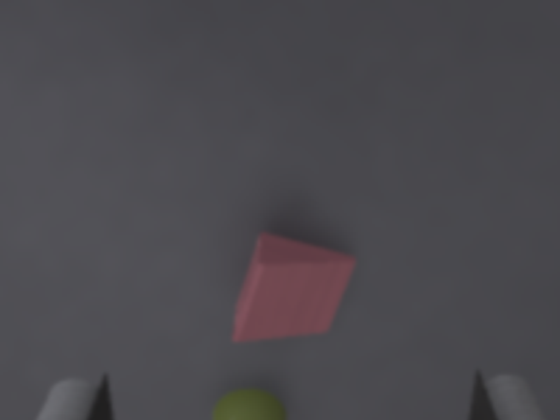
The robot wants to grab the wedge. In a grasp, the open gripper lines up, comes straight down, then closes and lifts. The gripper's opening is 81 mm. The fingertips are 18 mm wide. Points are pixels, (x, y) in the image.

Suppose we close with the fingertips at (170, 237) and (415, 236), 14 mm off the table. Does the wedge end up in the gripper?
No.
